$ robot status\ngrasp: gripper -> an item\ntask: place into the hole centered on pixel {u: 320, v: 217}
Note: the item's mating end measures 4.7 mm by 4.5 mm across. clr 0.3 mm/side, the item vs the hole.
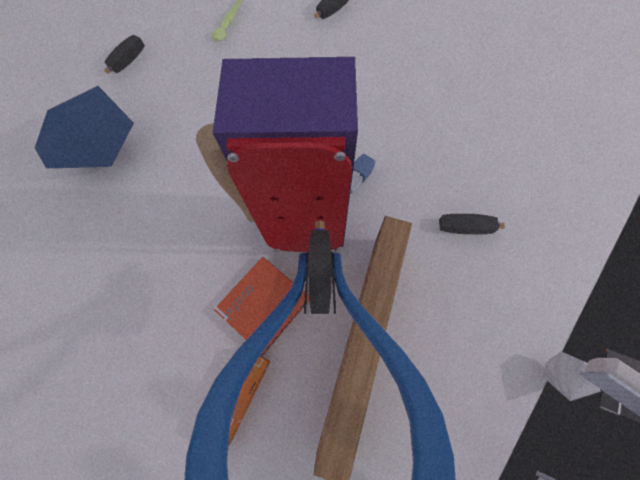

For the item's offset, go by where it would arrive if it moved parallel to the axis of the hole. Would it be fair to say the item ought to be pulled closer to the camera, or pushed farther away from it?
pushed
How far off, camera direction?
12.0 mm too close to the camera.
